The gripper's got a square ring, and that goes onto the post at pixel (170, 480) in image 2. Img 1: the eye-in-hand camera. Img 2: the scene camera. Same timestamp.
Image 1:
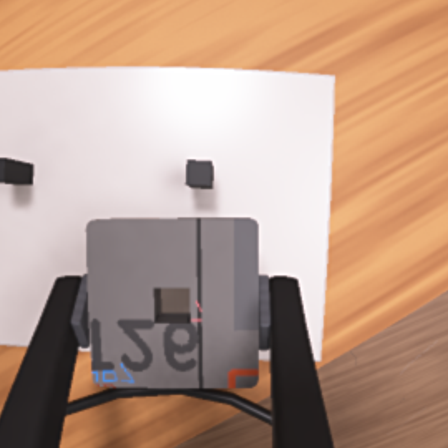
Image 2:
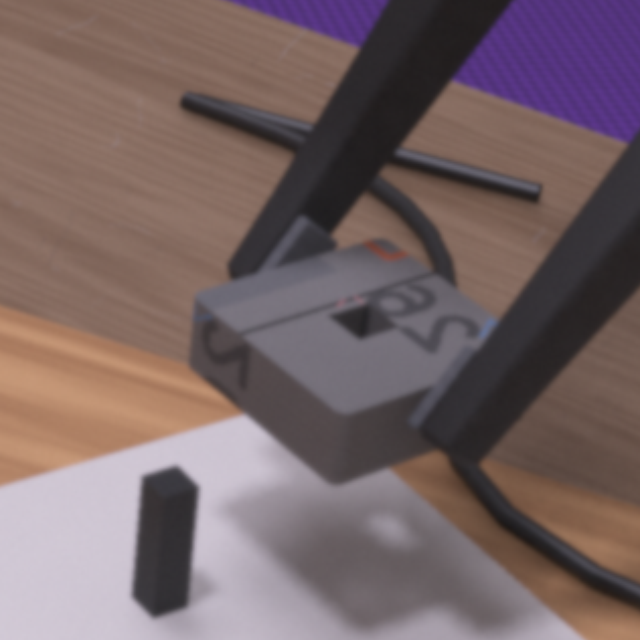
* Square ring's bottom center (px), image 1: x=177, y=296
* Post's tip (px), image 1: x=198, y=172
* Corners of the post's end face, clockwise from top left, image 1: x=186, y=159, x=211, y=160, x=210, y=185, x=185, y=184
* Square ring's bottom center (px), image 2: x=354, y=392
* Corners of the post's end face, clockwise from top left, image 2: x=141, y=475, x=177, y=464, x=200, y=486, x=163, y=497
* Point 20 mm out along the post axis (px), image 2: x=181, y=368
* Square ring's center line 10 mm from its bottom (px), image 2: x=361, y=336
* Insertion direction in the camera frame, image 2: [-0.09, 0.84, 0.53]
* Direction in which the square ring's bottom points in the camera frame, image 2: [-0.09, 0.84, 0.53]
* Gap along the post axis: 9.1 mm
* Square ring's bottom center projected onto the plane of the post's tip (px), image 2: x=347, y=441
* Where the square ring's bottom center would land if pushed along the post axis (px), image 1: x=180, y=290

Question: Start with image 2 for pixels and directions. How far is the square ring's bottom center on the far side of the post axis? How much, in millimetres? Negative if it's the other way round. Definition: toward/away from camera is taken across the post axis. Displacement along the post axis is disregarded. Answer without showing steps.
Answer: 15.7

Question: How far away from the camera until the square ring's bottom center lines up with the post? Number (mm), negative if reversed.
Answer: -15.7

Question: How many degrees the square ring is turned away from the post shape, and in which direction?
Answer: 3° counterclockwise

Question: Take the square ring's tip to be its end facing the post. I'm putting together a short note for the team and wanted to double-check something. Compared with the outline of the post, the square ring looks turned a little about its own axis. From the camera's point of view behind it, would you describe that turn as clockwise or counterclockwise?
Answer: Counterclockwise

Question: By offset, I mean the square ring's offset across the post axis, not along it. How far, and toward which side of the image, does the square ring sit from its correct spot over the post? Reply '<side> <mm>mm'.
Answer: right 25.8mm

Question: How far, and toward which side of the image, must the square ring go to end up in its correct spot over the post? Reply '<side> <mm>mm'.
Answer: left 25.8mm

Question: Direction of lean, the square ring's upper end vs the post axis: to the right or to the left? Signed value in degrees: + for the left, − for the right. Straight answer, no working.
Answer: 0

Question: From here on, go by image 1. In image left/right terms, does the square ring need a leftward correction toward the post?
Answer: No

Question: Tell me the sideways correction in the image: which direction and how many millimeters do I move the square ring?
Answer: Right, 4.6 mm
